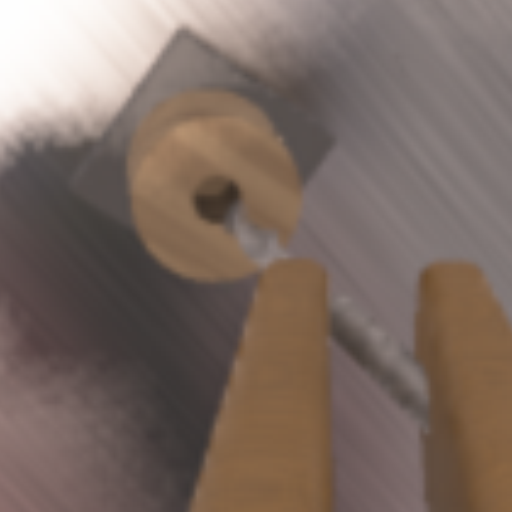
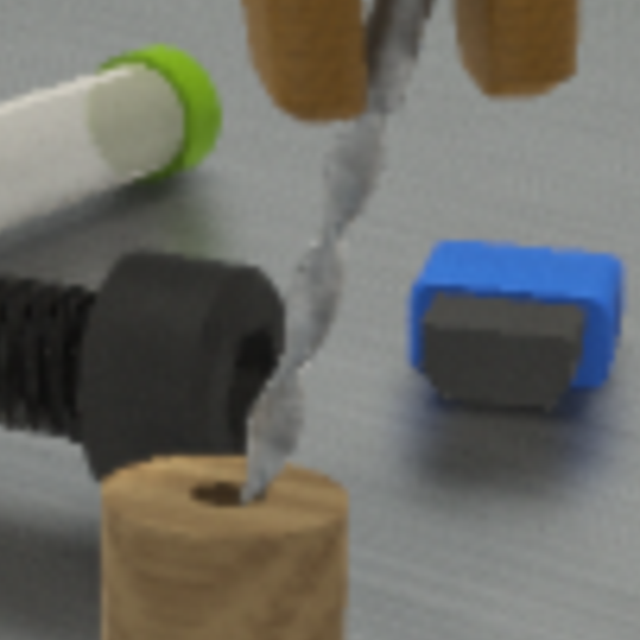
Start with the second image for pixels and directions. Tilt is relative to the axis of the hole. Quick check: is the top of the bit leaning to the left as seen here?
No.
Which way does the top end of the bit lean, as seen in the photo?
Right
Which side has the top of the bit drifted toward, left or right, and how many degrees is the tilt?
Right, 15.1°
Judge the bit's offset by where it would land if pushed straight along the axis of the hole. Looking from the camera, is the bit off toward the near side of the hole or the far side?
Near side
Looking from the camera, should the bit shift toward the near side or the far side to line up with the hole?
Far side
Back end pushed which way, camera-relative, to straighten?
Away from the camera.
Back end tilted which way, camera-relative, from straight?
Toward the camera.
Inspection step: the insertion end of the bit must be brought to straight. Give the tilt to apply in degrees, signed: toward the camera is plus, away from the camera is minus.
3.1°
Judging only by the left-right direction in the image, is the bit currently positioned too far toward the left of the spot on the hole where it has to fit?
No
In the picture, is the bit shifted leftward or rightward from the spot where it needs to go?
It's shifted rightward.
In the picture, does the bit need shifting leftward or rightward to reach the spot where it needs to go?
It needs shifting leftward.
